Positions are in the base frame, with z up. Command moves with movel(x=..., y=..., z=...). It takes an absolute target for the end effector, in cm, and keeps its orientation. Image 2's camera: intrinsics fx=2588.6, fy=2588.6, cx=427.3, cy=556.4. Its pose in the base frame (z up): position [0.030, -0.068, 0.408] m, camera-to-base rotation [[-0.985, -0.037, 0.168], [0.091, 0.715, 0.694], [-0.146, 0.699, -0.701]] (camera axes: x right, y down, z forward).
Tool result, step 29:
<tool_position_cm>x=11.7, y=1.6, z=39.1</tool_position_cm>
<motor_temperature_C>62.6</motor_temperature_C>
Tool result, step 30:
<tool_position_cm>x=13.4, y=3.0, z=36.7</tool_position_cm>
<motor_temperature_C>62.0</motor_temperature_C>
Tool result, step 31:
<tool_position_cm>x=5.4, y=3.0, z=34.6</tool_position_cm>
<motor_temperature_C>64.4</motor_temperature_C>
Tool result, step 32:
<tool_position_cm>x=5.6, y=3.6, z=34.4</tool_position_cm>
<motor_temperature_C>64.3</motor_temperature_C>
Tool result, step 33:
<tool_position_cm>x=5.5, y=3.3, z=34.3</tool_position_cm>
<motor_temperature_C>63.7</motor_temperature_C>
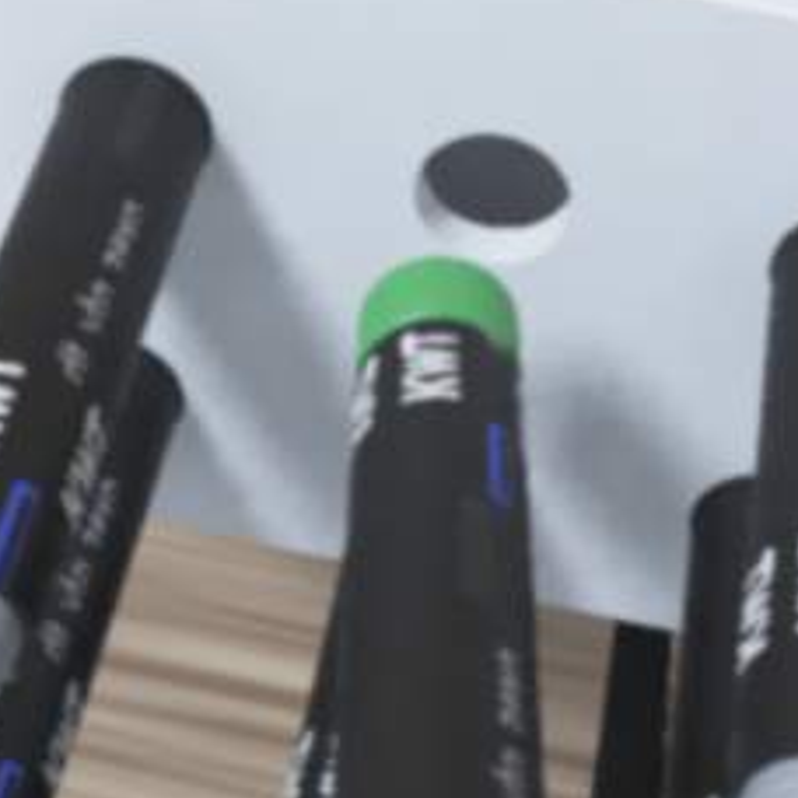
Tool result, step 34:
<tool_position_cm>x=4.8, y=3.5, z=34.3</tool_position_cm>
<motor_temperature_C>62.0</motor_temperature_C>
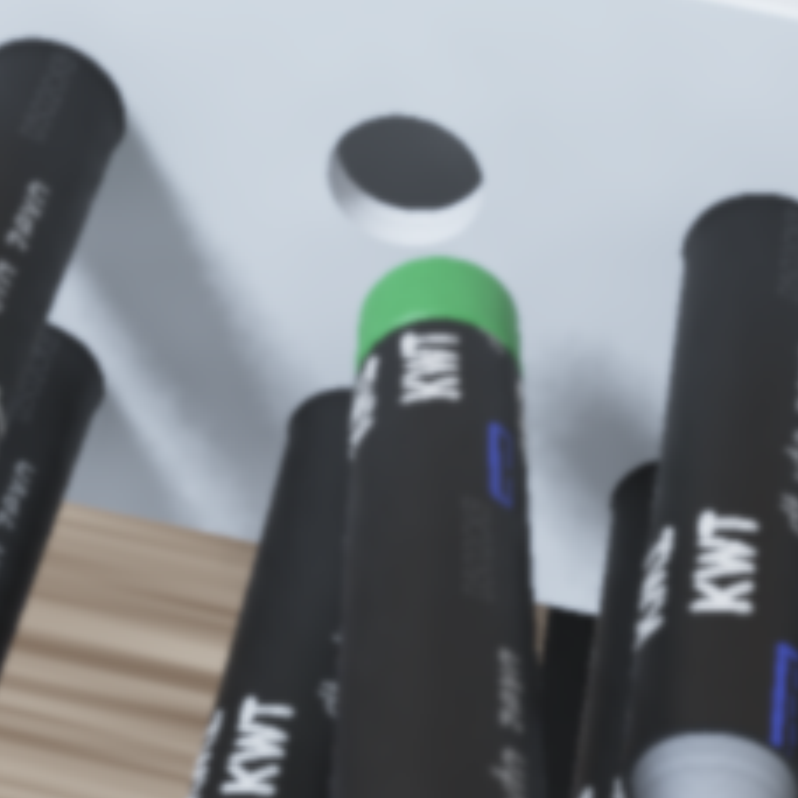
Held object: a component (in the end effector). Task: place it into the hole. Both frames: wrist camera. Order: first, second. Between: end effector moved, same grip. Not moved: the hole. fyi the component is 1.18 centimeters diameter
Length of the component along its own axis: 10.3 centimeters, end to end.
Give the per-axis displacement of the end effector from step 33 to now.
x=-0.7, y=0.2, z=0.0
